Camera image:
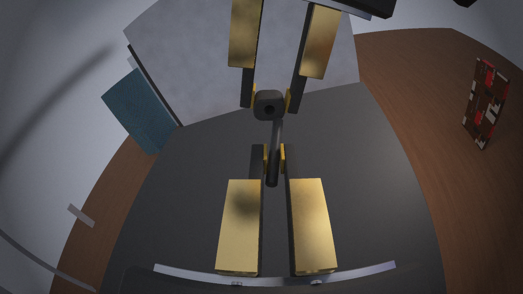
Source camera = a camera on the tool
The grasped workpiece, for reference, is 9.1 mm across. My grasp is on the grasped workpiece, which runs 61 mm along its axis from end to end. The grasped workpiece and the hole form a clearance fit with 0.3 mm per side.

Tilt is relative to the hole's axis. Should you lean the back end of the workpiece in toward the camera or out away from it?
toward
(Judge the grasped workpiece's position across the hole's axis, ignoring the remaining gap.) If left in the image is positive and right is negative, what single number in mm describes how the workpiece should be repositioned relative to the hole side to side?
+7 mm
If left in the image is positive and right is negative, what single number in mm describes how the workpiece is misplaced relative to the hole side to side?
-7 mm
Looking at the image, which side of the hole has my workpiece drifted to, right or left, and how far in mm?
Right, 7 mm
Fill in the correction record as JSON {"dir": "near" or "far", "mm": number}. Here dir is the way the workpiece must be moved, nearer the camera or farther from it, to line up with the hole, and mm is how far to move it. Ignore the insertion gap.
{"dir": "near", "mm": 10}
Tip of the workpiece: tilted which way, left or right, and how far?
7° to the right
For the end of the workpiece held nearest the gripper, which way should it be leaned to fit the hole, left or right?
right
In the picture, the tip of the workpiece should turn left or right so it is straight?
left
